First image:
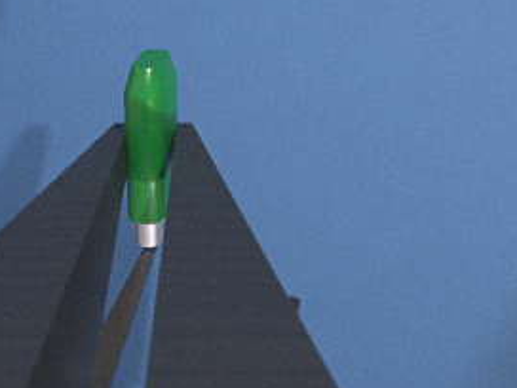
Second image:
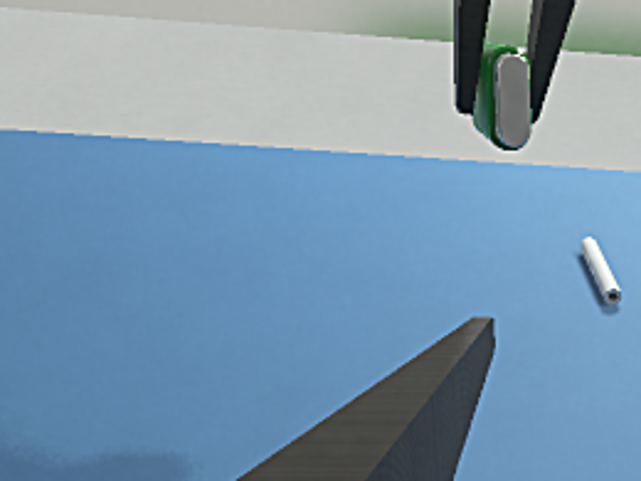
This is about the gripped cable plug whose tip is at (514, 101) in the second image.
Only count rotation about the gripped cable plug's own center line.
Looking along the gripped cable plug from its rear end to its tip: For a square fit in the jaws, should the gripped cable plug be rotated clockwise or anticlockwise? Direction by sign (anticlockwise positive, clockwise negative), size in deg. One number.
10
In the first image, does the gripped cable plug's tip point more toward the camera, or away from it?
Away
